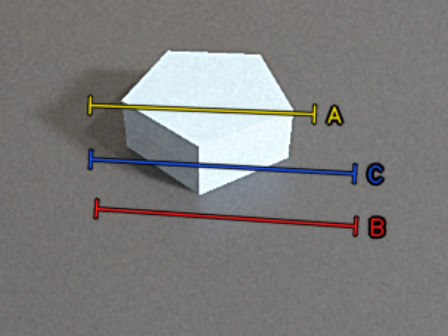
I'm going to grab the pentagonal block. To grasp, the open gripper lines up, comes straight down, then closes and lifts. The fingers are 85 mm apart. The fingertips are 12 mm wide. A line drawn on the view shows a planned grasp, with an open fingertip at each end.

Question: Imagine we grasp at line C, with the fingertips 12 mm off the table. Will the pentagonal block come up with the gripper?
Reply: No.
